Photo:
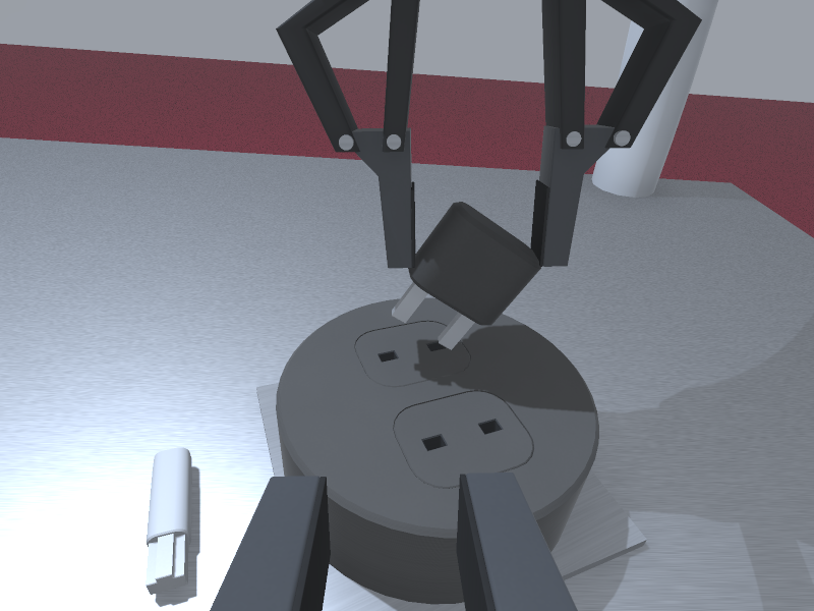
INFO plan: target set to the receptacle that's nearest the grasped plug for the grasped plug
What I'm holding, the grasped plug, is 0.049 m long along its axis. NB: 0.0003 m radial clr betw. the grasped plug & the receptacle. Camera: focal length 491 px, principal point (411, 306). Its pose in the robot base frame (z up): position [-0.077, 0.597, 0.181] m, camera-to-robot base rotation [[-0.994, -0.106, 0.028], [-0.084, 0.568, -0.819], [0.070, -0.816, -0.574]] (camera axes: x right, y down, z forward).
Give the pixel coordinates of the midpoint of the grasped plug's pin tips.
(421, 331)
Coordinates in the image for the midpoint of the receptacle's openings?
(412, 350)
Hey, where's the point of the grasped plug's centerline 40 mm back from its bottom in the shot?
(484, 251)
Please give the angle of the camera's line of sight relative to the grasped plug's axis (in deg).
66°
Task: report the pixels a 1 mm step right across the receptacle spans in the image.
2.4
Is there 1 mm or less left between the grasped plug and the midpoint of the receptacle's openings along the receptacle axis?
No
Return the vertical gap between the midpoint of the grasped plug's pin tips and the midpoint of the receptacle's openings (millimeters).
16 mm
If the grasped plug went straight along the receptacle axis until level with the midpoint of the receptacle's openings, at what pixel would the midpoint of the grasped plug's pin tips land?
(418, 361)
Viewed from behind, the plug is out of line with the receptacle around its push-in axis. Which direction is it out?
Clockwise
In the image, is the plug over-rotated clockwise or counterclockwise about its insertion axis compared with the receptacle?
clockwise
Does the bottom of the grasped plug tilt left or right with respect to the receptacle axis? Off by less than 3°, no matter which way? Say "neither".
Left
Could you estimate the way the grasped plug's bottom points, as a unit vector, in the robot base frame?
[0.50, 0.15, -0.85]
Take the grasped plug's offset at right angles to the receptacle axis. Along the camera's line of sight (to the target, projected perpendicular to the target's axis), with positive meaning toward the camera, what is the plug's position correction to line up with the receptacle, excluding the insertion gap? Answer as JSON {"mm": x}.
{"mm": -6}
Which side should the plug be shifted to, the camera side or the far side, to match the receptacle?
The far side, 6 mm.
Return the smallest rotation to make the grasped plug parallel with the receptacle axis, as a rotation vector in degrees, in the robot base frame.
[-9, 30, 0]
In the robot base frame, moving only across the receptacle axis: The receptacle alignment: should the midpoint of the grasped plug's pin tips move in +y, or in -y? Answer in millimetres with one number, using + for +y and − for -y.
-6
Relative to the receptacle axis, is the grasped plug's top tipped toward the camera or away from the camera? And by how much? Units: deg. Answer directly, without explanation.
Away, 10°
